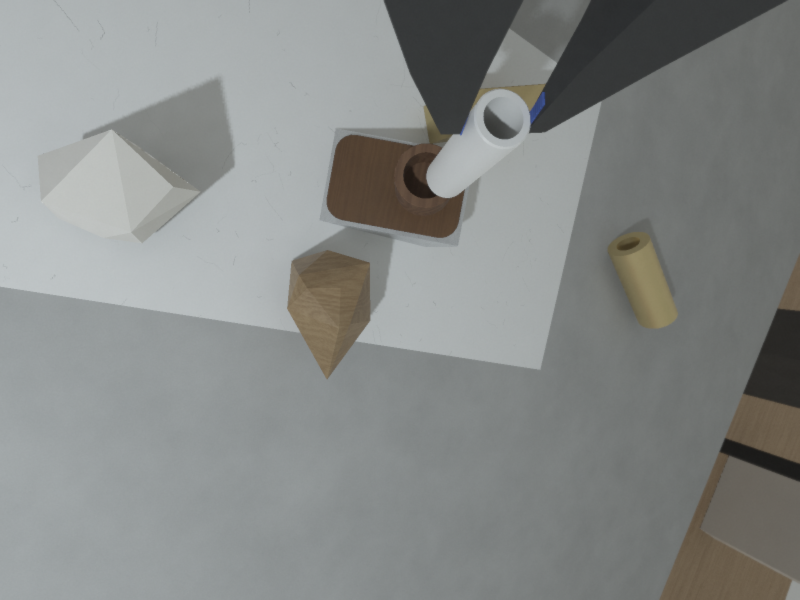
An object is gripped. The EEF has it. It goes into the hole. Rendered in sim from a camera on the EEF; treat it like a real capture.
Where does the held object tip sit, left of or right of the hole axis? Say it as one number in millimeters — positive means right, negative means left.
11.4
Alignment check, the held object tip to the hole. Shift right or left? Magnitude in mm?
Left, 11.4 mm
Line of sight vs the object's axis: 23°
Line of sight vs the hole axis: 15°
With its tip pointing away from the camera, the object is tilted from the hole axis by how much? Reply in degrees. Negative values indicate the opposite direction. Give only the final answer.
-5
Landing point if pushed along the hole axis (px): (444, 182)
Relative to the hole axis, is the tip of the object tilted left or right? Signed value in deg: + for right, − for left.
-9
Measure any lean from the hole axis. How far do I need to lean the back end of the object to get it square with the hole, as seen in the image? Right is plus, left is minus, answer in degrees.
-9°
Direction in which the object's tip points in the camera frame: [-0.17, 0.00, 0.99]
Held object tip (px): (446, 177)
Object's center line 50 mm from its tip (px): (478, 144)
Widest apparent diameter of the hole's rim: 46 px
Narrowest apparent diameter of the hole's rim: 46 px
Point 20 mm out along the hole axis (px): (428, 165)
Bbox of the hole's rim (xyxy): [403, 152, 449, 198]
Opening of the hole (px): (426, 175)
